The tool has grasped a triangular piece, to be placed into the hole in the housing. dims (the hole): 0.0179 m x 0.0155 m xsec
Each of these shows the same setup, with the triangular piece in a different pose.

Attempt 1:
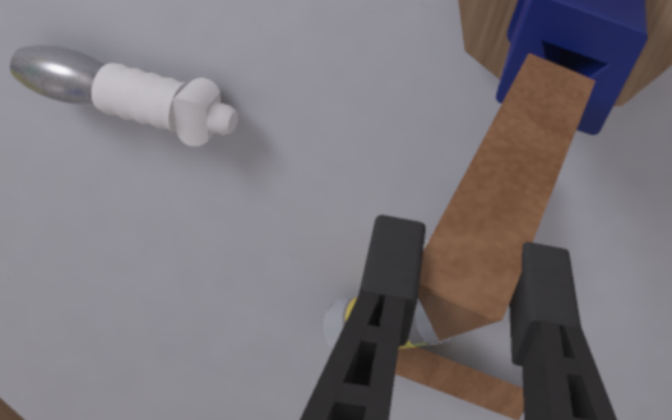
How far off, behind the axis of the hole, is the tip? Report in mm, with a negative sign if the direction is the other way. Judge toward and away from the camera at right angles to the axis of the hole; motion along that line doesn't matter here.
-0.4
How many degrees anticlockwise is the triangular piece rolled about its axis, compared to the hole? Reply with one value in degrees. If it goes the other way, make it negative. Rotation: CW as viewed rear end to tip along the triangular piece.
1
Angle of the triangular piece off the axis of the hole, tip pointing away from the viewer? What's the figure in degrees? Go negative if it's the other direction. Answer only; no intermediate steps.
-6
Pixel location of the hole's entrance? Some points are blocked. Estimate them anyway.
x=567, y=70
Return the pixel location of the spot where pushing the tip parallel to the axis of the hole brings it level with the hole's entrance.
x=558, y=67

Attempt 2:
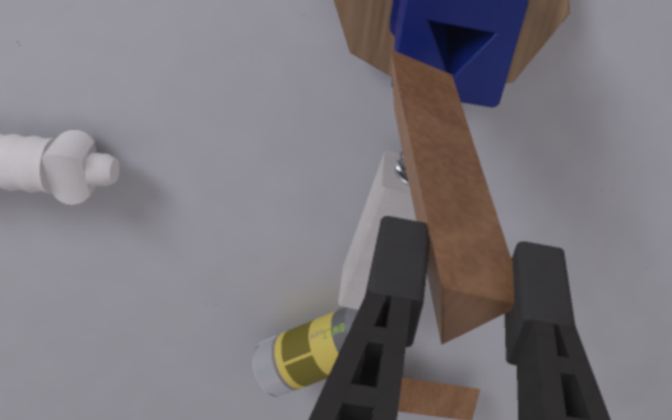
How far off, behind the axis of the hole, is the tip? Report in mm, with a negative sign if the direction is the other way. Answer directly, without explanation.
3.9
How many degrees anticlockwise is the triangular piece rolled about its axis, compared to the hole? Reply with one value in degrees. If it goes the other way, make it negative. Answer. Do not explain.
-18
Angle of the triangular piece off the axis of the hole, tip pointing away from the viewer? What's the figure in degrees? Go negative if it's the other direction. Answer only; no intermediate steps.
-6
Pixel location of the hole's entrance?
x=457, y=45
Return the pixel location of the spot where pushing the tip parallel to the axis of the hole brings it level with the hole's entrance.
x=412, y=60

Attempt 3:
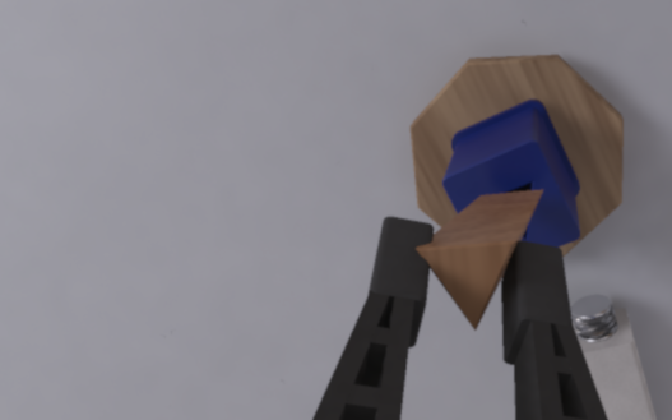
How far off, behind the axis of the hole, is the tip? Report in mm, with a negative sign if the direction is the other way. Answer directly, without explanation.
-2.9
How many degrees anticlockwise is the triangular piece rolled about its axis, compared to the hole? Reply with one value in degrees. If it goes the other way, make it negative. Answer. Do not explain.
-18
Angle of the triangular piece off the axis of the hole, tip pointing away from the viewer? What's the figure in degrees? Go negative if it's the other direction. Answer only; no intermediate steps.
14
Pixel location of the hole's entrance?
x=511, y=209
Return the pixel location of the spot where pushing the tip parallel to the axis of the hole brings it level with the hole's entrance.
x=515, y=200

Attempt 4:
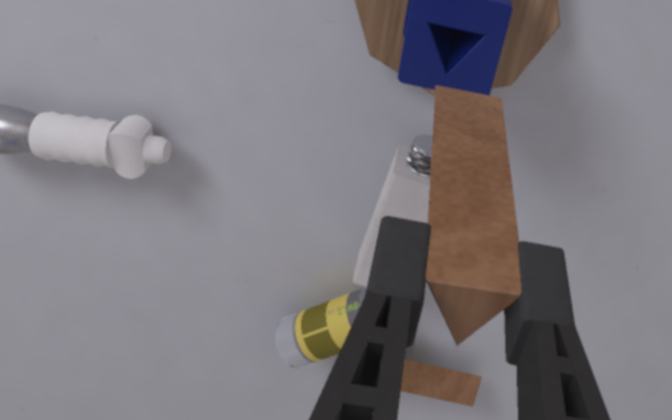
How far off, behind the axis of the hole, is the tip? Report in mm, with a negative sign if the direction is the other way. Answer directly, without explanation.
0.6
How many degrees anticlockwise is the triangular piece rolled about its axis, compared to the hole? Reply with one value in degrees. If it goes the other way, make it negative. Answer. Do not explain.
0
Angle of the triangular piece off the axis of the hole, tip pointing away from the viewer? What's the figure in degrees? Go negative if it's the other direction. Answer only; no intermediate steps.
1
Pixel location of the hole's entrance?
x=453, y=45
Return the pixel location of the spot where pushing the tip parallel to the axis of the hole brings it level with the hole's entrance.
x=467, y=48

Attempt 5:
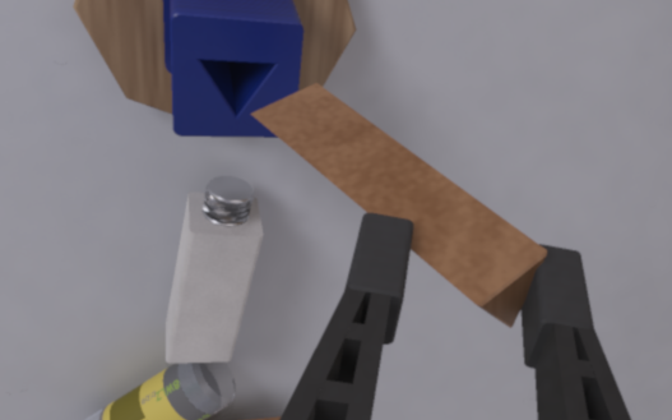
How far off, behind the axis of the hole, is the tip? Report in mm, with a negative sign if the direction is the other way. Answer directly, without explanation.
0.3
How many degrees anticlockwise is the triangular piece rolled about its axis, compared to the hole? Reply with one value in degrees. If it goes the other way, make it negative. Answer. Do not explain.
16
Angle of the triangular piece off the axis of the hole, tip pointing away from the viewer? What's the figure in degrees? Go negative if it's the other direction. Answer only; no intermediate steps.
-4
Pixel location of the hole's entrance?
x=237, y=81
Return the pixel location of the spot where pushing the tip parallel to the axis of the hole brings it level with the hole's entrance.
x=277, y=76

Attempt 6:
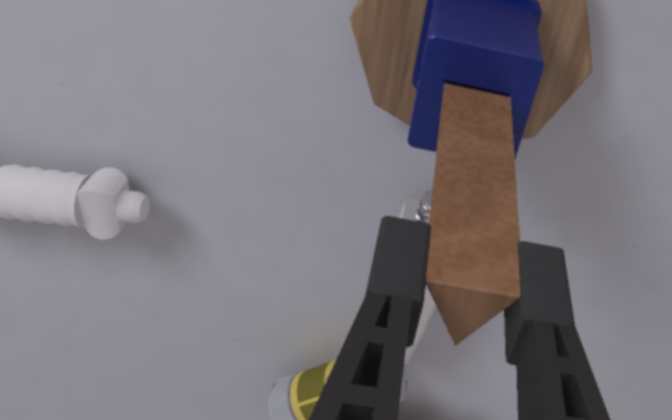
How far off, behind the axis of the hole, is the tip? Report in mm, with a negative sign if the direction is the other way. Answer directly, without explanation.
0.0
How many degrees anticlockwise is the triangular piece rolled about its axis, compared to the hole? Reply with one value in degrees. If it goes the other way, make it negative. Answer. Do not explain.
0
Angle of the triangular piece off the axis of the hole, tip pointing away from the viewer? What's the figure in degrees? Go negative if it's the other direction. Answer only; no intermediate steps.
0
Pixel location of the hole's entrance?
x=473, y=105
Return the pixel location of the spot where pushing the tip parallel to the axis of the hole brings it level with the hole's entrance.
x=473, y=105

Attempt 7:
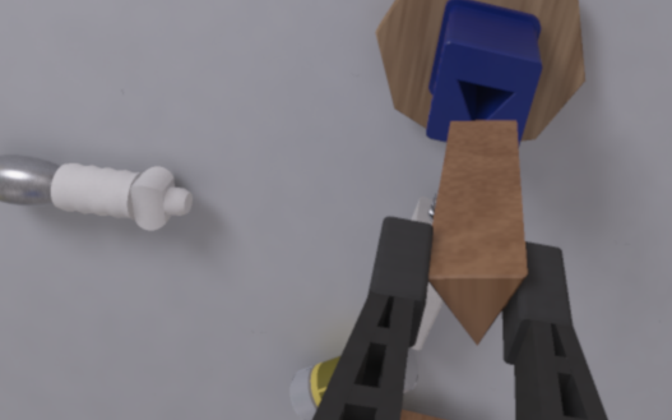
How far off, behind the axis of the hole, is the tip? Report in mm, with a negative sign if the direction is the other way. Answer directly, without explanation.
-2.8
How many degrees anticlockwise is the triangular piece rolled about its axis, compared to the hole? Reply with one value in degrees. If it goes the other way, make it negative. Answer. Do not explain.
15
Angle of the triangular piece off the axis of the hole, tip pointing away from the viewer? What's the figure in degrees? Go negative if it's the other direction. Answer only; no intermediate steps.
5
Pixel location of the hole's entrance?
x=482, y=102
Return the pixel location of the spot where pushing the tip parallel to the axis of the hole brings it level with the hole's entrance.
x=484, y=93

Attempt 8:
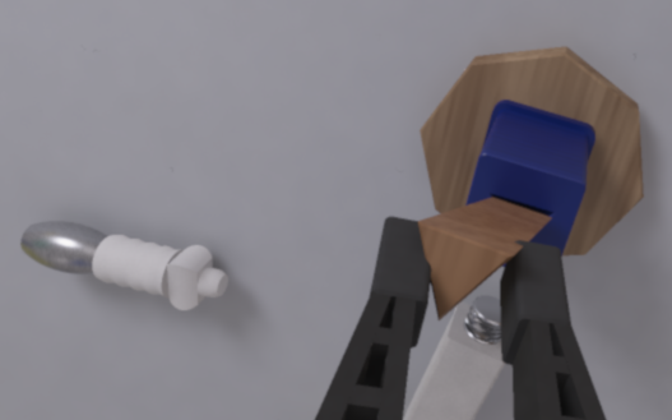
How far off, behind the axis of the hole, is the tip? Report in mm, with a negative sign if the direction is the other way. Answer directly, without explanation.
0.0
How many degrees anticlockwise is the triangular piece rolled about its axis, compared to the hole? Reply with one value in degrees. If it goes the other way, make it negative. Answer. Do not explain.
0
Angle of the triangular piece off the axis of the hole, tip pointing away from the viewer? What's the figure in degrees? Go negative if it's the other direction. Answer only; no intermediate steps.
22
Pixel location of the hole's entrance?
x=517, y=219
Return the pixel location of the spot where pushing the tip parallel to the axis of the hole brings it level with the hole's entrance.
x=517, y=219
